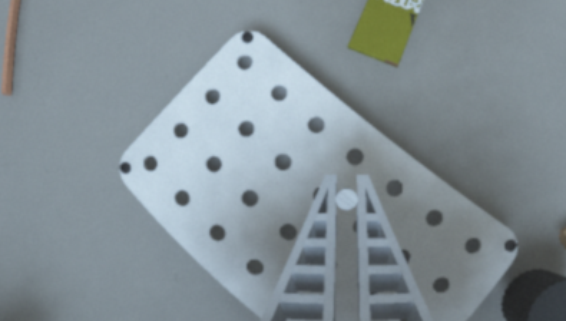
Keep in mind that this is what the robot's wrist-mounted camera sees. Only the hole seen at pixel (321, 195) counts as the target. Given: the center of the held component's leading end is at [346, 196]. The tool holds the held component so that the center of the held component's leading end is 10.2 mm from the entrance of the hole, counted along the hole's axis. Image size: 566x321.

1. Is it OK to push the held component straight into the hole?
No. Shift the held component 10 mm to the left. Then slide it straight in.
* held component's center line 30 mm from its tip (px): [346, 198]
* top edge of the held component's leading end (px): [346, 187]
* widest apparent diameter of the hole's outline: 18 px
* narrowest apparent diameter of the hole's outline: 17 px
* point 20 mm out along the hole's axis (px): [318, 196]
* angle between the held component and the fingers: 56 degrees
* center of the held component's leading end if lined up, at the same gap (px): [320, 195]
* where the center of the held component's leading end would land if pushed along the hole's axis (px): [346, 195]
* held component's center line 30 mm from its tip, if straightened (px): [346, 198]
